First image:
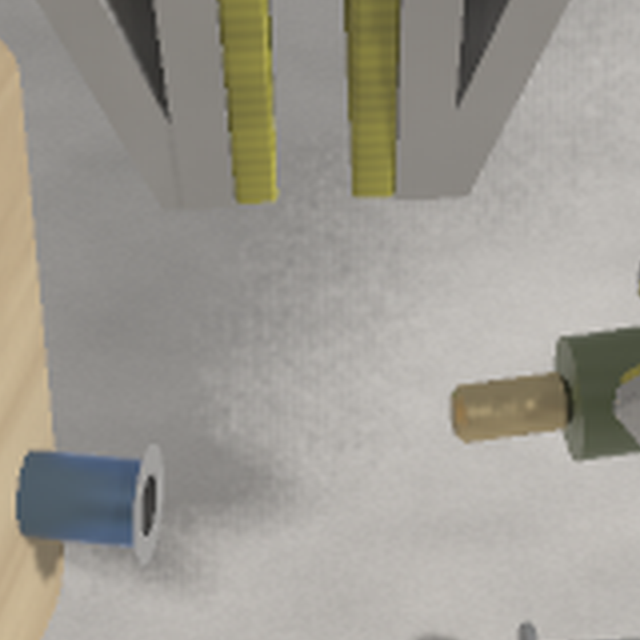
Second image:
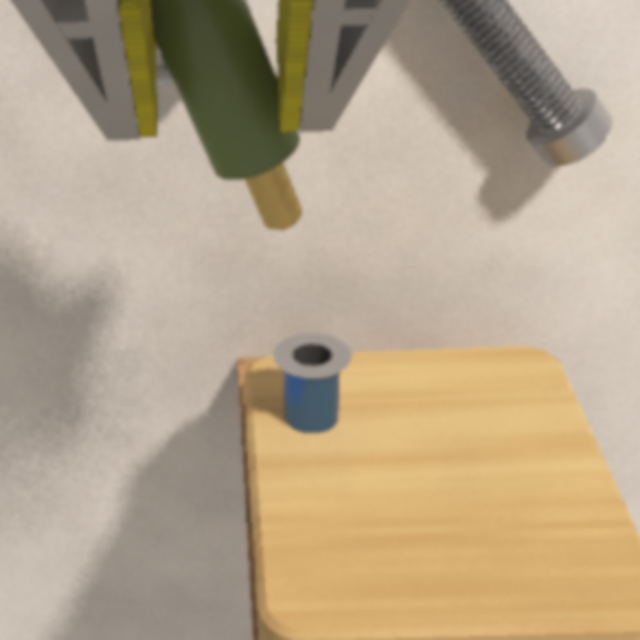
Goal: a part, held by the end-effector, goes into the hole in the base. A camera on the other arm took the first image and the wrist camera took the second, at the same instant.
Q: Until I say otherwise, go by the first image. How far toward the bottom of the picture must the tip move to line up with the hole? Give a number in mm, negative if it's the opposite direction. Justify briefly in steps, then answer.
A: Tip at (453, 415), hole at (148, 504)
Gap along the axis ≈ 28.7 mm
Pushed straight in, it lands at (154, 389)
Its miss has a component of 114.8 px toward the top of the picture
Scale that way ≈ 10.45 px/mm
Offset = 114.8 / 10.45 = 11.0 mm
=> 11.0

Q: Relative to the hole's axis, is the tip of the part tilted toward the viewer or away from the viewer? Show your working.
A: If it were straight, the part would be seen about 83° from end-on
It's seen about 98° from end-on
Its tail end leans 98 - 83 = 15° away from the viewer, so its tip points toward the viewer
=> toward

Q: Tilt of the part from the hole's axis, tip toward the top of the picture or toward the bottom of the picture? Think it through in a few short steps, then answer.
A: Tip at (453, 415)
10 mm back along its center line: (558, 400)
If it were straight, that would be at (560, 424)
The difference has a component of 24.3 px toward the top of the picture
At about 10.79 px/mm, that's 24.3 / 10.79 = 2.3 mm
Its tail end leans asin(2.3 / 10) = 13° that way, so its tip points toward the bottom of the picture
=> down

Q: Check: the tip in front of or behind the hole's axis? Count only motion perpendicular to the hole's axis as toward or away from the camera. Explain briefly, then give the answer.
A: The first image: tip at (453, 415), hole at (148, 504)
The second image: tip at (285, 221), hole at (312, 355)
Let g be the gap along the axis, d the offset away from the first image's camera, and s the offset downward in the first image
s ≈ -11.0 mm
In the first image it looks 27.5 mm out along the axis: 0.97 g + 0.22 d + 0.01 s = 27.5
In the second image it looks -3.8 mm across the axis (right is positive): -0.87 d + 0.48 s = -3.8
Solving: g = 28.8 mm, d = -1.7 mm
=> in front
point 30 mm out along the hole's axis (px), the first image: (457, 533)
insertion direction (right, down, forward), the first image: [-0.98, -0.10, 0.19]
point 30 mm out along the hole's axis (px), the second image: (314, 177)
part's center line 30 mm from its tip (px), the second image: (200, 20)
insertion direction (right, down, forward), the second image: [0.05, 0.83, 0.56]
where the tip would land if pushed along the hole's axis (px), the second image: (285, 395)

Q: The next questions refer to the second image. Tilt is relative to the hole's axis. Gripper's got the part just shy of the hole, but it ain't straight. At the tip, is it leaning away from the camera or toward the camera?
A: Away

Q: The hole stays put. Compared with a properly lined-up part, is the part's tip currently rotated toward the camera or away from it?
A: The tip is rotated 4° away from the camera.

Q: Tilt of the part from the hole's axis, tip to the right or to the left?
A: right

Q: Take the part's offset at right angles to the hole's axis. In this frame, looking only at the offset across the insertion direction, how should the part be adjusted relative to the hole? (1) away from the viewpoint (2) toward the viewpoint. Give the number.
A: 1
